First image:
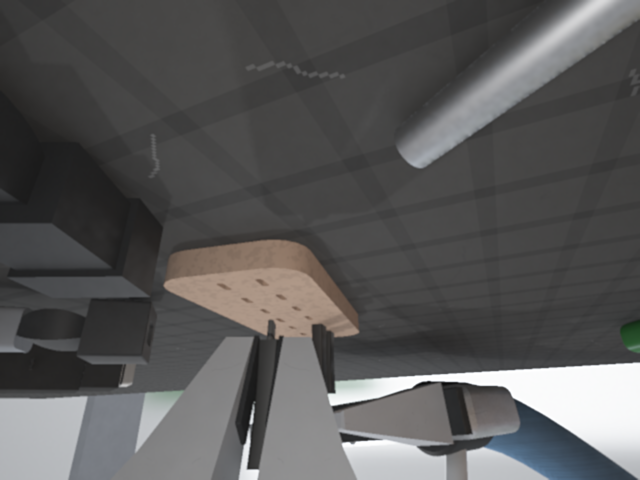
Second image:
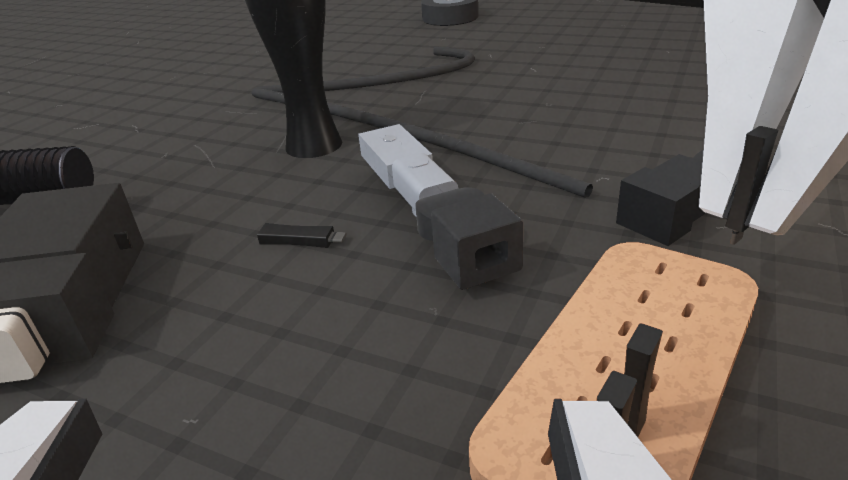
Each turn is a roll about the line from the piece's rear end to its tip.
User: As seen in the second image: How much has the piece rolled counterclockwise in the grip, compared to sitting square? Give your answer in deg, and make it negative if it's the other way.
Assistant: 0.0

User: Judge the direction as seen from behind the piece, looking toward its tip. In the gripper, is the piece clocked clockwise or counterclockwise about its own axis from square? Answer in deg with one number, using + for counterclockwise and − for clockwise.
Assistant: 0.0
